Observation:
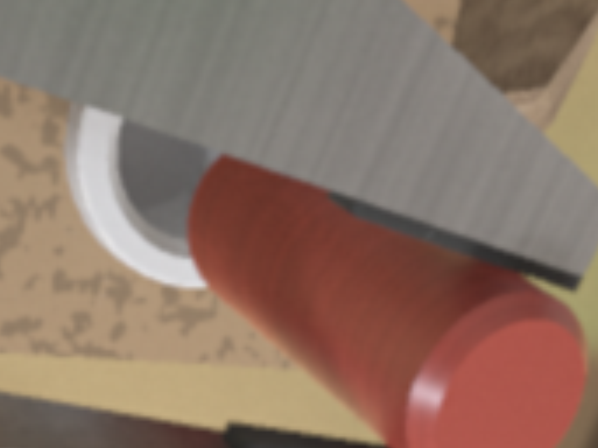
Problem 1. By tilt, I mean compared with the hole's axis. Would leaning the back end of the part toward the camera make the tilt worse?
No

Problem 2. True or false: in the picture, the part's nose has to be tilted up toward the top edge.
False

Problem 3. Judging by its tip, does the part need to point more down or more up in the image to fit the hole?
down

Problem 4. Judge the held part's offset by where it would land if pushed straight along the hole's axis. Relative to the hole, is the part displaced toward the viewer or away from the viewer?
Away from the viewer

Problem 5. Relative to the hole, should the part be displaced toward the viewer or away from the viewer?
Toward the viewer

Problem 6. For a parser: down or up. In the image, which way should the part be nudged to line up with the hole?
up

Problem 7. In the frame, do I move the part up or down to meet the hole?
up

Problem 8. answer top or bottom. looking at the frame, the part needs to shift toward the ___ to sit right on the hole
top
